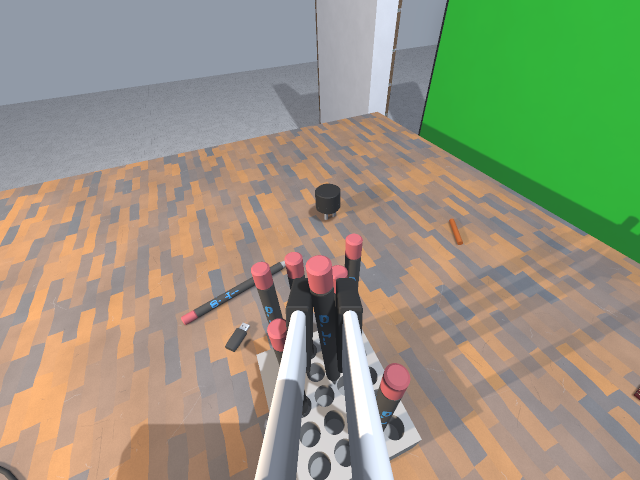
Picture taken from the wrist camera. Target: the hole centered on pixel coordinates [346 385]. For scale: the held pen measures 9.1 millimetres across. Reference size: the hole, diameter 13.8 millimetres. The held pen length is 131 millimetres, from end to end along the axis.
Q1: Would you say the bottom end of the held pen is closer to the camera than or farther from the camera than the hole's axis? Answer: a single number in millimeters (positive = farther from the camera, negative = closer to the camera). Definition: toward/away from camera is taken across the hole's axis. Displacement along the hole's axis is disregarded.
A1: -2.2
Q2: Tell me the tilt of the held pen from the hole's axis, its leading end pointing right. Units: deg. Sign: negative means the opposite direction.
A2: 2
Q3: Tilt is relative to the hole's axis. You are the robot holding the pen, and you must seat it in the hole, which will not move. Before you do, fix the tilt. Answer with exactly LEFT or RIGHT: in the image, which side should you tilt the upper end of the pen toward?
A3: RIGHT
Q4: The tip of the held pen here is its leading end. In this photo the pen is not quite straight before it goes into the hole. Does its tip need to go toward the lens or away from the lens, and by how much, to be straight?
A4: Toward the lens, 2°
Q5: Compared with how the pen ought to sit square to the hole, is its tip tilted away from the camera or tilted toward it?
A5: Away from the camera
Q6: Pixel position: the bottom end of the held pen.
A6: [334, 383]
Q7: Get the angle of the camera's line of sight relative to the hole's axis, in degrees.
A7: 18 degrees
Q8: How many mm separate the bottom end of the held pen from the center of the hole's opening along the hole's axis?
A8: 7.9 mm
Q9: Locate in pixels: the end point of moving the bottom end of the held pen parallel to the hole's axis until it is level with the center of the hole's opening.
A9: [334, 387]
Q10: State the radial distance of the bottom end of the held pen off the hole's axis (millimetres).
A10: 8.7 mm
